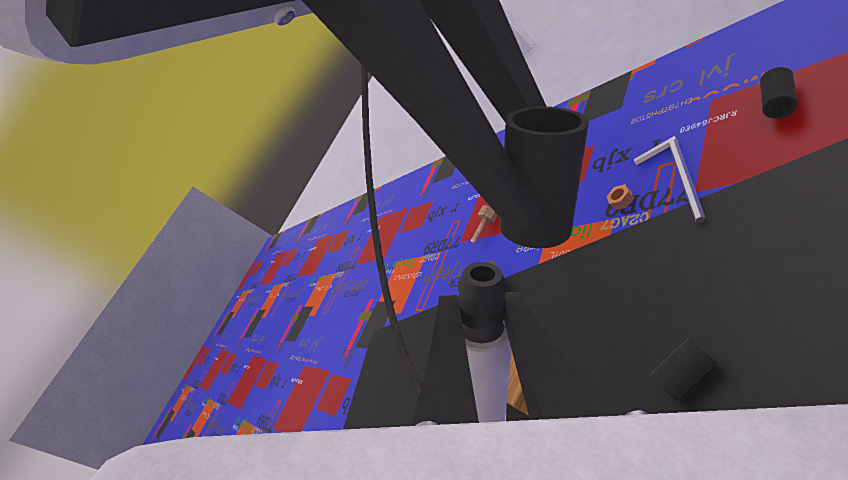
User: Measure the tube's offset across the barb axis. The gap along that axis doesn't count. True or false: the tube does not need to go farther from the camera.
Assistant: False

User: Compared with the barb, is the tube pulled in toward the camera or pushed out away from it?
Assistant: Pulled in

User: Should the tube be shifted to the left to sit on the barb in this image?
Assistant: Yes
